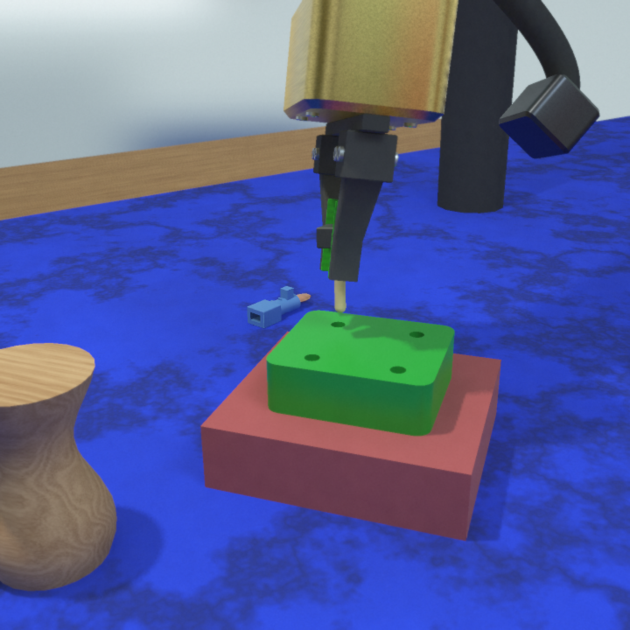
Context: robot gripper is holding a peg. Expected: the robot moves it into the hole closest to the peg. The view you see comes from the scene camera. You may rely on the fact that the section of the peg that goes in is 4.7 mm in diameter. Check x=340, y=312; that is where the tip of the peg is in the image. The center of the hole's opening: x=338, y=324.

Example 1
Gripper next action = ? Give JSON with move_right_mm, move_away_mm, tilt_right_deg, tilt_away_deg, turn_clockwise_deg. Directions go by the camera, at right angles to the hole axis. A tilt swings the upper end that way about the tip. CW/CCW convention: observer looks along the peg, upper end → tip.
{"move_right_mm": -1.0, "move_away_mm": 5.4, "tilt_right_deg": 1, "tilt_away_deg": -10, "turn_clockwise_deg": 0}
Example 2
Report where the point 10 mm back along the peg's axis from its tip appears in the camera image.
x=339, y=289
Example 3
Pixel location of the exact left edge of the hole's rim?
x=330, y=324
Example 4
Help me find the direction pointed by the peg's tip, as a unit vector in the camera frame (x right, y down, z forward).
[0.03, 0.98, 0.21]
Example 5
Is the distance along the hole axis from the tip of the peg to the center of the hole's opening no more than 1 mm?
No
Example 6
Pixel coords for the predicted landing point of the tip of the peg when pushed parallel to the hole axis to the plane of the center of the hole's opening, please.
x=340, y=329
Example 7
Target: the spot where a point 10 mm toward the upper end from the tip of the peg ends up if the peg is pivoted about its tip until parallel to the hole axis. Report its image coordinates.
x=340, y=290
